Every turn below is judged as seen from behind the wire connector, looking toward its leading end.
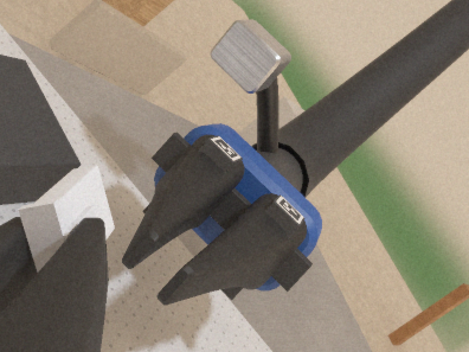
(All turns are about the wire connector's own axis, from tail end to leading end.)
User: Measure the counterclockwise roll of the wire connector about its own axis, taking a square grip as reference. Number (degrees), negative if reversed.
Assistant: 11.2
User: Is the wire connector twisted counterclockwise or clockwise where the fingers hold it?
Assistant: Counterclockwise
